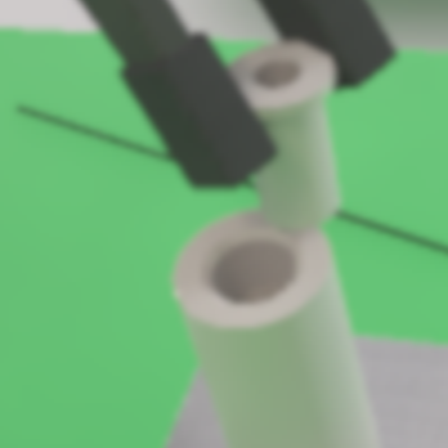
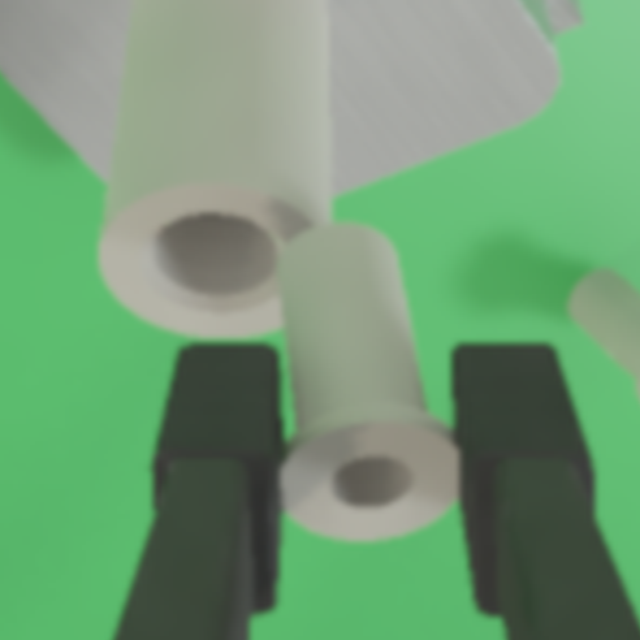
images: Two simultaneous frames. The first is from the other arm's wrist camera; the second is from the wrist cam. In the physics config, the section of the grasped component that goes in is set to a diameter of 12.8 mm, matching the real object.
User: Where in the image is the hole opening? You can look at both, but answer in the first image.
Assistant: [251, 266]

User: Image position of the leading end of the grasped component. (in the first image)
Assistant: [300, 204]

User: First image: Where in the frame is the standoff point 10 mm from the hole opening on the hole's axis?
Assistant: [239, 222]

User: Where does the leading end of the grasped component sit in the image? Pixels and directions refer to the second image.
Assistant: [336, 265]

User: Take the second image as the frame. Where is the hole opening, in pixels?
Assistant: [215, 264]

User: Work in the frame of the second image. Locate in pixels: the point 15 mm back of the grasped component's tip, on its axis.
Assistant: [355, 384]

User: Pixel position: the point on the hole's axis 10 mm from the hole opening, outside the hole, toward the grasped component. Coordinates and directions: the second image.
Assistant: [211, 342]

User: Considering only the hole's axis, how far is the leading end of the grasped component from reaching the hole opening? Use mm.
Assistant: 1.8 mm

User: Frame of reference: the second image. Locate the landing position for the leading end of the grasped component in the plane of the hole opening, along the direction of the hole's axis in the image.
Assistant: [336, 252]

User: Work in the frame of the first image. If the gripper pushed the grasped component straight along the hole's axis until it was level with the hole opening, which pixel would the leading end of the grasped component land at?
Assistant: [302, 211]

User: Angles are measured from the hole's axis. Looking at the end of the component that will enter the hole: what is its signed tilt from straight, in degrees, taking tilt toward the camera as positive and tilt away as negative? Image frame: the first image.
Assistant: 6°

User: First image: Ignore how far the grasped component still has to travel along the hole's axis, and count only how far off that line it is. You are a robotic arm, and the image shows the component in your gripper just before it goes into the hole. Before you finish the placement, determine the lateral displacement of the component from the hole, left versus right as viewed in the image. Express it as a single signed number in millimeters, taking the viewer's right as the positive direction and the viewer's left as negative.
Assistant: +10.0 mm

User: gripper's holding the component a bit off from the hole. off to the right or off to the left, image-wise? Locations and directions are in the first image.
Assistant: to the right

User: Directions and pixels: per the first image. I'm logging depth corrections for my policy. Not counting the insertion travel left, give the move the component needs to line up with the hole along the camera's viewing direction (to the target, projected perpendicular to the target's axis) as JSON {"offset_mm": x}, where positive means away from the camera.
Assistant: {"offset_mm": -8.6}

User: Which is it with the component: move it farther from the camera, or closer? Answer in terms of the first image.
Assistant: Move it closer to the camera, 8.6 mm.

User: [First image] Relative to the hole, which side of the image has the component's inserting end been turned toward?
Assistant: Left

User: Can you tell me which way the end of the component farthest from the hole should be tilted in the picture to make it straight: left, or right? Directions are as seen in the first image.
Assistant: Left
